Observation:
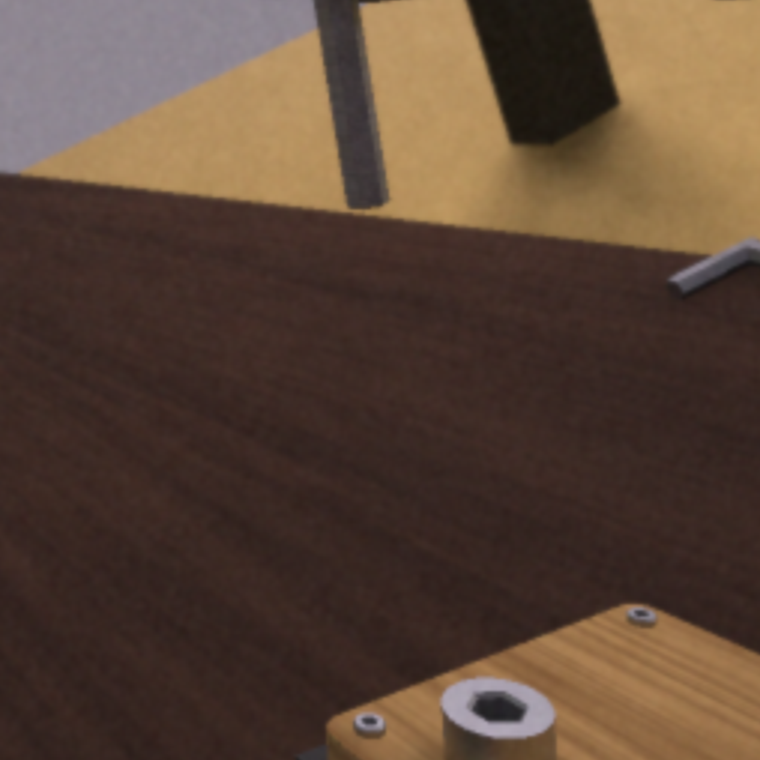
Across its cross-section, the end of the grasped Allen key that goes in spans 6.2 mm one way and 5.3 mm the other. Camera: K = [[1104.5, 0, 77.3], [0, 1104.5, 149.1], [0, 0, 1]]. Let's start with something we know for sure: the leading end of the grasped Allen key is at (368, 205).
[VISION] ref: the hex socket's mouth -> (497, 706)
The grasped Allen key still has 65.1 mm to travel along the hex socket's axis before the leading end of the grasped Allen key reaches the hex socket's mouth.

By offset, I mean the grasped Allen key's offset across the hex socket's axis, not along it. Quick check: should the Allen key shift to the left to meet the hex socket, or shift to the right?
It should shift to the right.
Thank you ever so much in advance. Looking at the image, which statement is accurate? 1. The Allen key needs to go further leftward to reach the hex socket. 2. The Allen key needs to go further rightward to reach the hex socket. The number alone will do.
2
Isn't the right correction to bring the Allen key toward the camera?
Yes
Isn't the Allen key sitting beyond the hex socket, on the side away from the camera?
Yes
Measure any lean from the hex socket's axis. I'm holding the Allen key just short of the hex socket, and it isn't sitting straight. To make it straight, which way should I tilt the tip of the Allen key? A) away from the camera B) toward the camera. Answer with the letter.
B
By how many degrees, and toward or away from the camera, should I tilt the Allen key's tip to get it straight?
5 degrees, toward the camera.
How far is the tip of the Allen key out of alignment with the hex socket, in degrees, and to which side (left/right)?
5 degrees, right
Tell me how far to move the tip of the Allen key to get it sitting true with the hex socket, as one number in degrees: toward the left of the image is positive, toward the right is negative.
5°
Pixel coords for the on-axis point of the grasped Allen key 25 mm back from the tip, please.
(341, 32)
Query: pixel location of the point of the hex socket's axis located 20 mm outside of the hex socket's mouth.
(488, 558)
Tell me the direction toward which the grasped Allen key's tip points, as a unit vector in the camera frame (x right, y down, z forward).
[0.19, 0.98, 0.12]
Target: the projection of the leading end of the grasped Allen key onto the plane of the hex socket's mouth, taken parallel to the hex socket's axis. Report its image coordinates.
(397, 646)
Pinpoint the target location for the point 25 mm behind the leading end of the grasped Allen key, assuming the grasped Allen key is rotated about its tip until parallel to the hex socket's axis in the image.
(357, 30)
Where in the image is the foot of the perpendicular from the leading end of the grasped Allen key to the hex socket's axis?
(468, 214)
